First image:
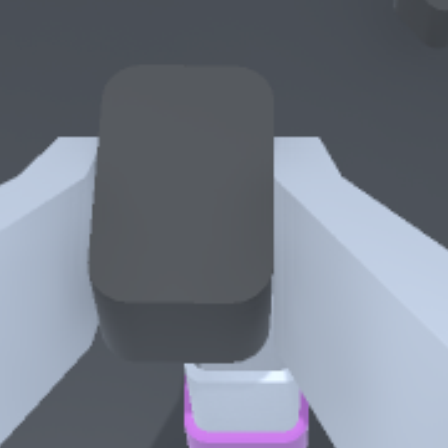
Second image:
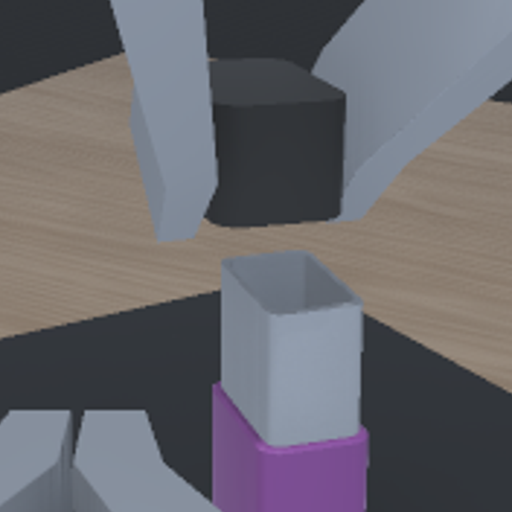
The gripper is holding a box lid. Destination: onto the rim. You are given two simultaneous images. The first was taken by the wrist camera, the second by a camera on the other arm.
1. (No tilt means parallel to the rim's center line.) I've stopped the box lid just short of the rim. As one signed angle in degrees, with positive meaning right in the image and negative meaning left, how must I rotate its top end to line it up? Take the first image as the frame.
-2°
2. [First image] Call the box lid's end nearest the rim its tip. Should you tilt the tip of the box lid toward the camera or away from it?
away
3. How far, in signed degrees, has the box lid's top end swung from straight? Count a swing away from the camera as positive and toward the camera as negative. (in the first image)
+2°
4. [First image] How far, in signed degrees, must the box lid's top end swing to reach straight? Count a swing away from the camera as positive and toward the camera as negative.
-2°
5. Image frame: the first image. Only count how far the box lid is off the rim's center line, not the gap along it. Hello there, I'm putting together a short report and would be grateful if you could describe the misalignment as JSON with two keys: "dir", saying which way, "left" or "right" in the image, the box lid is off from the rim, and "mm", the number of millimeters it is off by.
{"dir": "left", "mm": 6.9}
